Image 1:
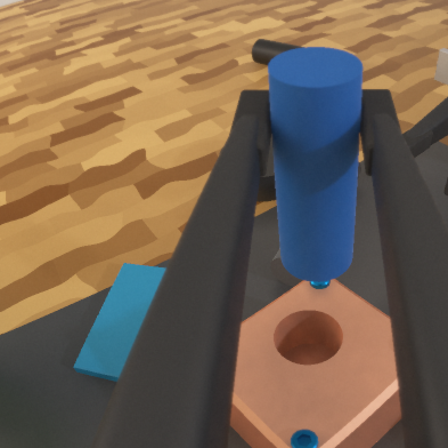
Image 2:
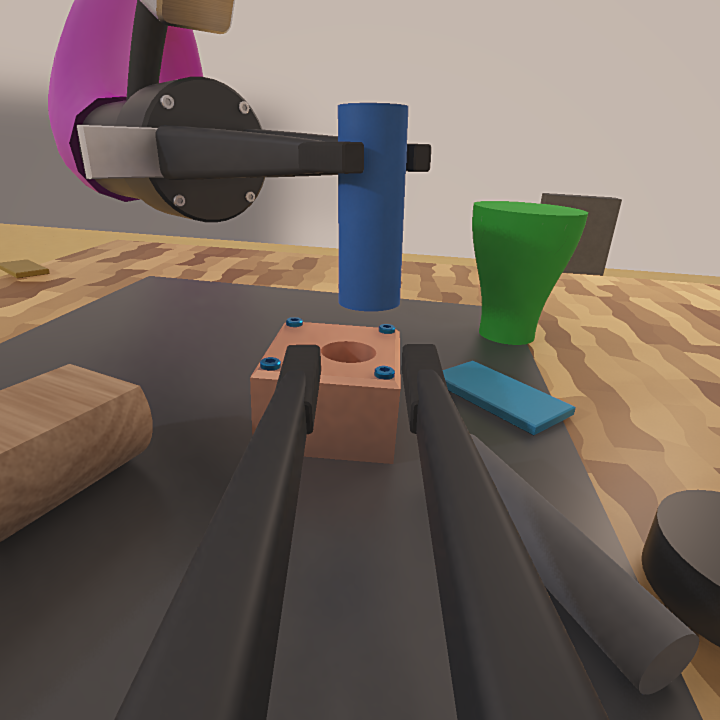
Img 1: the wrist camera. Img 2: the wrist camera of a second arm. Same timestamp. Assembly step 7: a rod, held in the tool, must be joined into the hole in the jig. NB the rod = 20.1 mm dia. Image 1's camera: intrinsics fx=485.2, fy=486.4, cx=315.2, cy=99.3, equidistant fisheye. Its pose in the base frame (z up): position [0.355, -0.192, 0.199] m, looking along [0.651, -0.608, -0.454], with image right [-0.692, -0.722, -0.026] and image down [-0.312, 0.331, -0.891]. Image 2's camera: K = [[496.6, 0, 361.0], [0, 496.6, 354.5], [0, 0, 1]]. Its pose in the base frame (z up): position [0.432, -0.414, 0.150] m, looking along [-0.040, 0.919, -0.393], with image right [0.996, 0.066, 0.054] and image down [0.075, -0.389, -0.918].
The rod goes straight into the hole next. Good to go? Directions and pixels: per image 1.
Not yet. Tilt the rod's top 2.3° farther from the camera, pivoting on its lower end. Shift the rod 3.6 mm left and 12.2 mm closer to the camera. Then guide it straight in.
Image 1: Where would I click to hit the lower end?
(316, 254)
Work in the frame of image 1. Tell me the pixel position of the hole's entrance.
(308, 336)
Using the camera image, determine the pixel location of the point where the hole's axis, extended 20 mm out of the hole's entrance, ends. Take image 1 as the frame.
(305, 293)
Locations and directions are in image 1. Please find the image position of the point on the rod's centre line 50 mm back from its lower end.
(315, 97)
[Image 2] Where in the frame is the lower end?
(369, 302)
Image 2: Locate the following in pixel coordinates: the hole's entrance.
(348, 351)
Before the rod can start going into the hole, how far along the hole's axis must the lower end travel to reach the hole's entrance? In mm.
22.5 mm
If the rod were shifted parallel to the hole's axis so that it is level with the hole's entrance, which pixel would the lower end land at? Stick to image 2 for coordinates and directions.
(365, 364)
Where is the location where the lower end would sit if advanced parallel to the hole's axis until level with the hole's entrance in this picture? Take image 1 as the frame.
(318, 304)
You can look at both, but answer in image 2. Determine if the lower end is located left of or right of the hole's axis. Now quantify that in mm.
Right, 6.2 mm
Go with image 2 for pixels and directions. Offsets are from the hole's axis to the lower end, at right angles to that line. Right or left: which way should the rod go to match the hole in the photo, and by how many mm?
Left, 6.2 mm
